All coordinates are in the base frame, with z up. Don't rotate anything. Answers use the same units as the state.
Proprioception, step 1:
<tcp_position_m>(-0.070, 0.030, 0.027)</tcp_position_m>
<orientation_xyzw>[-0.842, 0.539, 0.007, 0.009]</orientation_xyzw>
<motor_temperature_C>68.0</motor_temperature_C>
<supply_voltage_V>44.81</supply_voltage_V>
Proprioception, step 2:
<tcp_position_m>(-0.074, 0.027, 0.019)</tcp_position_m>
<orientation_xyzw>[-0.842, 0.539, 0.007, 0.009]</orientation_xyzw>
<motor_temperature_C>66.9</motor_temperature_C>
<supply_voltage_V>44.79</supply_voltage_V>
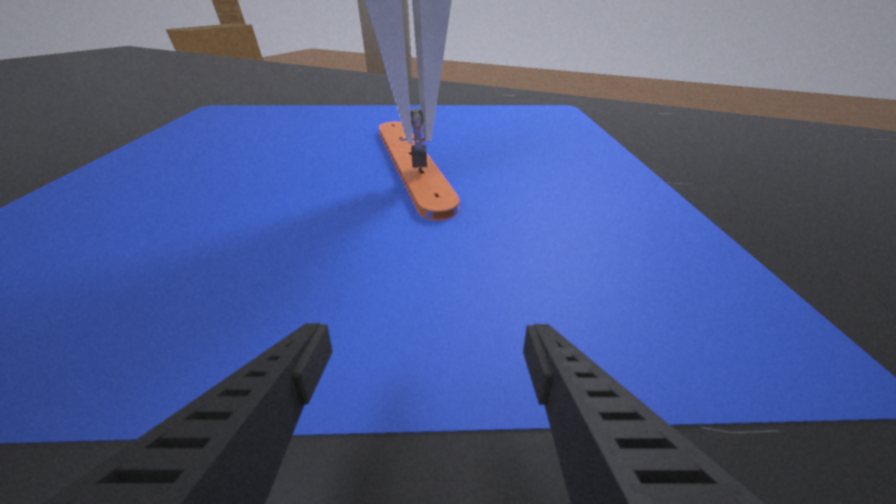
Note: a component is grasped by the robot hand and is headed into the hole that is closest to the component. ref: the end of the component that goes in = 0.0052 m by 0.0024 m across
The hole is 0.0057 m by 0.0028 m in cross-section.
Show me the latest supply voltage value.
44.79 V

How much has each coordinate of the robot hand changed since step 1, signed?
(-0.004, -0.003, -0.008)
